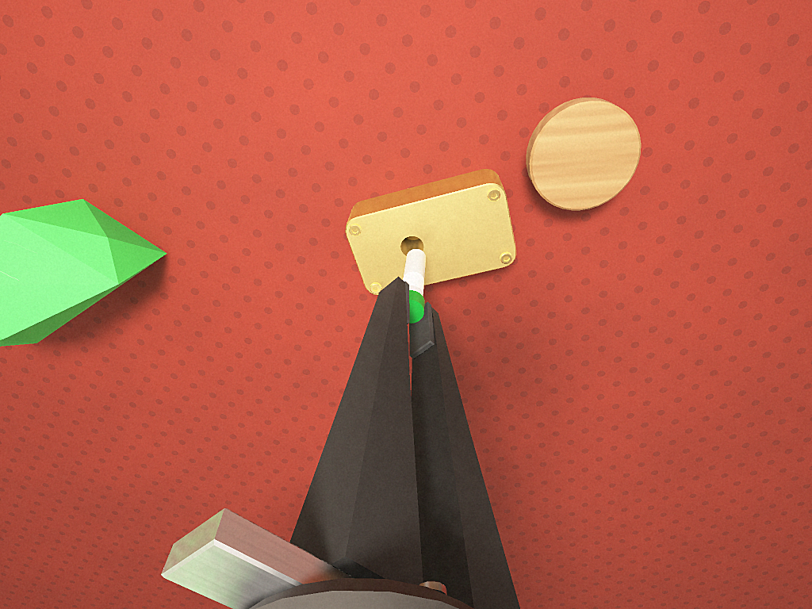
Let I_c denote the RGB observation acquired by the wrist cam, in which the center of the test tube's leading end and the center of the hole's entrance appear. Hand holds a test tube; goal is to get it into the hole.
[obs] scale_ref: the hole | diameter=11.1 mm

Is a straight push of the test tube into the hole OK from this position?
Not yet. Shift the test tube 2 mm to the left. Then push it straight in.
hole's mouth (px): (412, 246)
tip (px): (416, 256)
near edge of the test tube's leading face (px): (416, 248)
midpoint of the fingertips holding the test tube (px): (409, 300)
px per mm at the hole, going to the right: 2.1
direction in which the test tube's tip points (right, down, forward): [0.07, -0.53, 0.84]
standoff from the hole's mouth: 11 mm
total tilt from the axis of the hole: 2°
